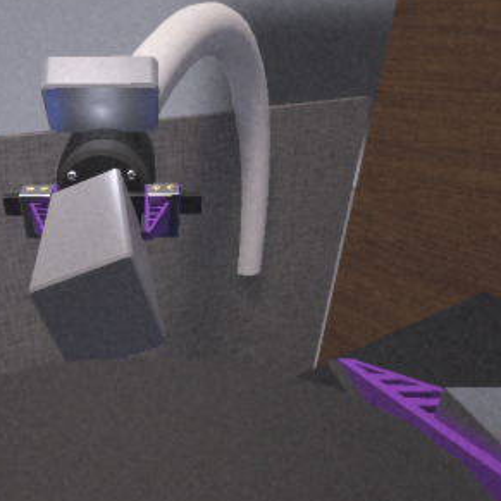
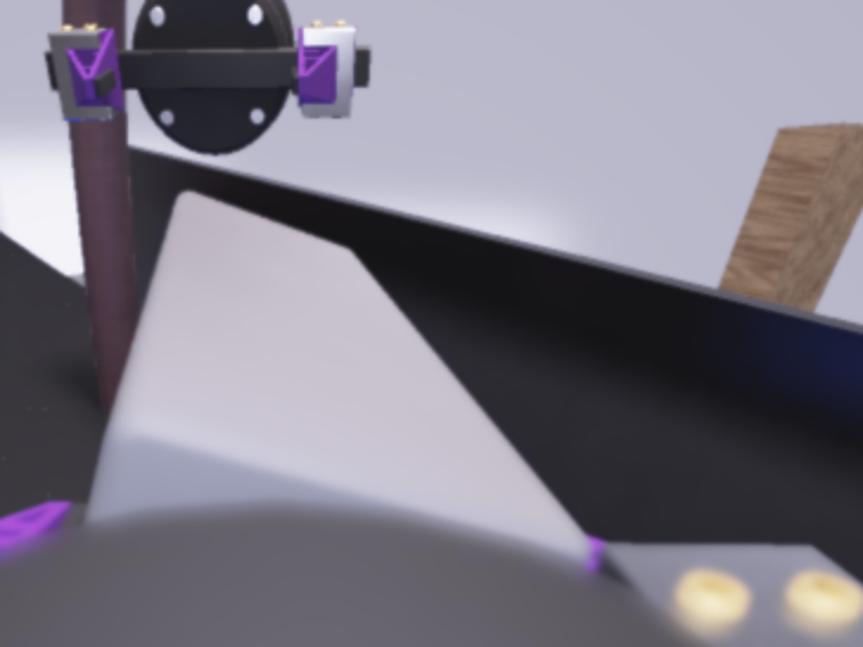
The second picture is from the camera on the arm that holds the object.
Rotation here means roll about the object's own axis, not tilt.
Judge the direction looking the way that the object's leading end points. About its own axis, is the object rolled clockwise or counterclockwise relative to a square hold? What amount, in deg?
Clockwise, 18.9°
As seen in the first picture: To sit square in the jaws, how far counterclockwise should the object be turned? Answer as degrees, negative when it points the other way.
-18.9
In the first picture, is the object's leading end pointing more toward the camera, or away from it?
Toward
